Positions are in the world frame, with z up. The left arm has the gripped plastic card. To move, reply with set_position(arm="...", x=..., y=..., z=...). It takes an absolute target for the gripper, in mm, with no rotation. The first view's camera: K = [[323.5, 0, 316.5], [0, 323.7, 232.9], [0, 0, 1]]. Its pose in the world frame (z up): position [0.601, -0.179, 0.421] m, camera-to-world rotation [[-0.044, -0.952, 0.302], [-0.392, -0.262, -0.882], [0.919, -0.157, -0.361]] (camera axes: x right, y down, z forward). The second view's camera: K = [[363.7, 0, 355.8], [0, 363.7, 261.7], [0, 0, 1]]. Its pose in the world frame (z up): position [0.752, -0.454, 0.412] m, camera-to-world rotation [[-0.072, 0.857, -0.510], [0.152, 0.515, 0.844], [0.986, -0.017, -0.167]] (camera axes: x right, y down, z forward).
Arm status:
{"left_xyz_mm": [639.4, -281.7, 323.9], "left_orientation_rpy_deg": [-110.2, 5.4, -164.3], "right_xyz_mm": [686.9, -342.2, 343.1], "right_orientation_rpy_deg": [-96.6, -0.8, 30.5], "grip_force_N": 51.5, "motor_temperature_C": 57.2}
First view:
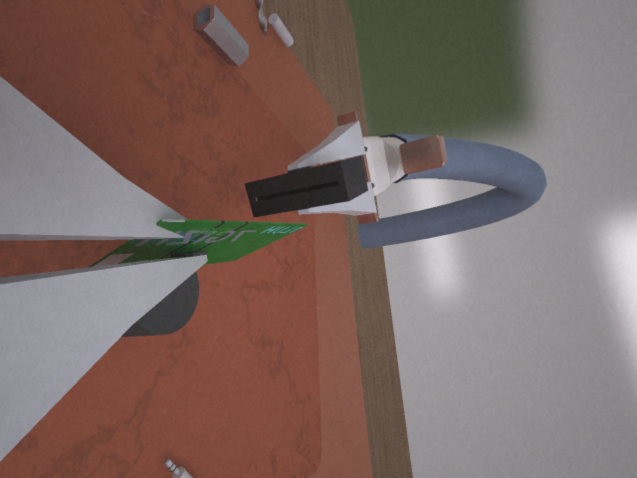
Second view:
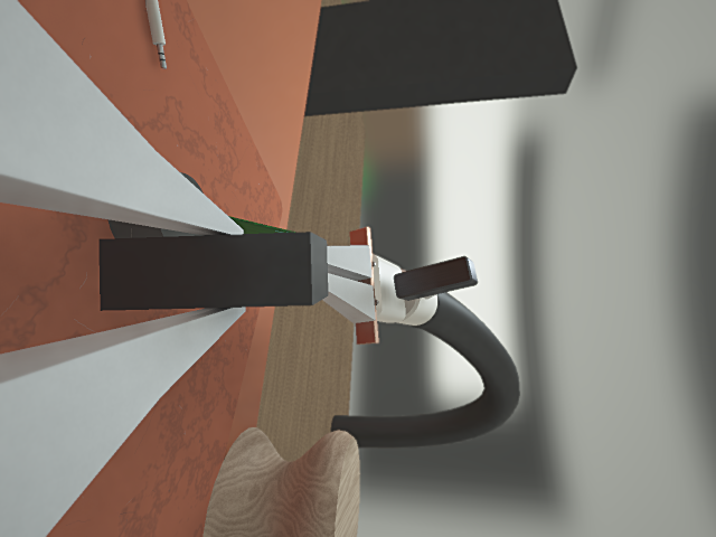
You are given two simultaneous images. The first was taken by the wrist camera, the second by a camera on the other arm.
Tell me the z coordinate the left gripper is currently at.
323.9 mm
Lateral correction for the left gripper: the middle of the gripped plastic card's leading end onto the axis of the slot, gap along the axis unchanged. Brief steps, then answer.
Now at [639.4, -281.7, 323.9]
Move by [19.7, 13.0, 11.0]
x: 639.4 + 19.7 = 659.1
y: -281.7 + 13.0 = -268.7
z: 323.9 + 11.0 = 334.9
=> set_position(arm="left", x=659.1, y=-268.7, z=334.9)
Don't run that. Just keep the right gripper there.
set_position(arm="right", x=686.9, y=-342.2, z=343.1)
